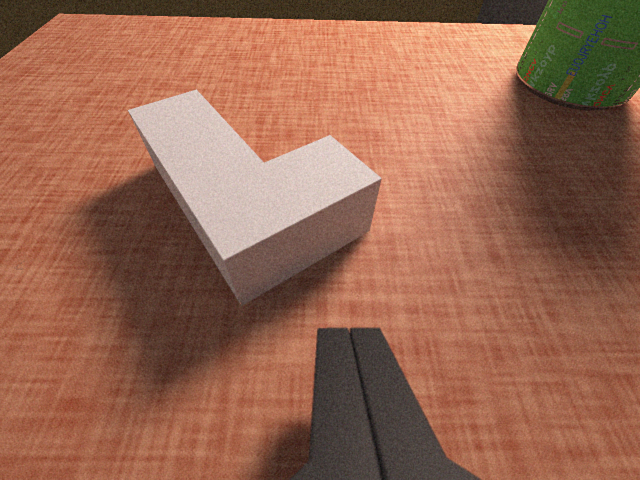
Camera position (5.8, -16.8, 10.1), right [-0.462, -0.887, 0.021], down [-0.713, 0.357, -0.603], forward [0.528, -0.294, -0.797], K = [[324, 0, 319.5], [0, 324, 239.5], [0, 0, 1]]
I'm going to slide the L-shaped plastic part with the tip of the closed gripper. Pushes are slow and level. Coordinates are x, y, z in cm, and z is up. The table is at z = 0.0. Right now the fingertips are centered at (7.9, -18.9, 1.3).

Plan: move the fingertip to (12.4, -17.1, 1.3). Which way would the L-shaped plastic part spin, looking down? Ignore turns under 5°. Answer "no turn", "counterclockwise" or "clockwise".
clockwise

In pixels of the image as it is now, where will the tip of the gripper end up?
(229, 254)

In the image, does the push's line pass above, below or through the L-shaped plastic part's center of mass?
Below it

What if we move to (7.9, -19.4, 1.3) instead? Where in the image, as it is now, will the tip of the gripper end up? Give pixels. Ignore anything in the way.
(363, 344)

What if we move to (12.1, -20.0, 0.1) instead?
(314, 250)

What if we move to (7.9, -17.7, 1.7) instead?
(308, 368)

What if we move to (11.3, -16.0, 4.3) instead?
(173, 235)
